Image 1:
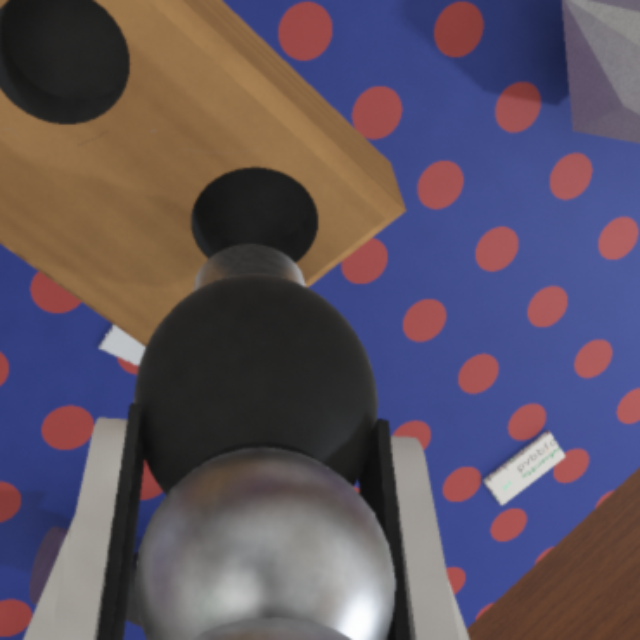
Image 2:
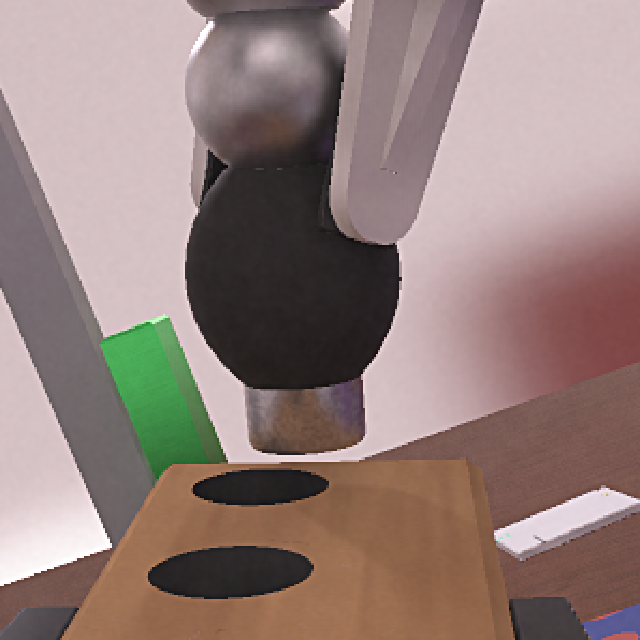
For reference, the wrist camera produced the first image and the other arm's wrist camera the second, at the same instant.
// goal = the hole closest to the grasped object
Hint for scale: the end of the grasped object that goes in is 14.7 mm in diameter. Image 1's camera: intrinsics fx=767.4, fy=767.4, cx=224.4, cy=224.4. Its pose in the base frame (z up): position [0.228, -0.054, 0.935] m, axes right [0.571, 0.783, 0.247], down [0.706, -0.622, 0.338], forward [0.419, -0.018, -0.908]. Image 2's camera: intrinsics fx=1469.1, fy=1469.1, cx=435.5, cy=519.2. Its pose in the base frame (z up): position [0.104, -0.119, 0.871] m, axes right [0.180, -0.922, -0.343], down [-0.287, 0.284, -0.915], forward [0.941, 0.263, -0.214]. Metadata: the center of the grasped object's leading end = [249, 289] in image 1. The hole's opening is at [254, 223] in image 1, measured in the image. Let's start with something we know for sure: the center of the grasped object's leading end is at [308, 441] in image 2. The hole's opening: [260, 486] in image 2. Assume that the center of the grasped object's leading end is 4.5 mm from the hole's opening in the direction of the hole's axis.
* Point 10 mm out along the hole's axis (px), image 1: [254, 267]
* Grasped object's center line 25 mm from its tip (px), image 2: [290, 239]
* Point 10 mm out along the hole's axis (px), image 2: [256, 406]
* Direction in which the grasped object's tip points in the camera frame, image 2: [0.06, 0.96, 0.29]
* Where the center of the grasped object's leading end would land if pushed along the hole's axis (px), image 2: [309, 475]
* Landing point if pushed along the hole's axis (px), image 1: [249, 269]
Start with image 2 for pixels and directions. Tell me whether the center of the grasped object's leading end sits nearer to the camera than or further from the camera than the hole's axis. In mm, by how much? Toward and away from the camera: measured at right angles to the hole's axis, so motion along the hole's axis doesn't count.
Further, 4.1 mm
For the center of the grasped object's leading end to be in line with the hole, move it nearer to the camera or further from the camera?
Nearer
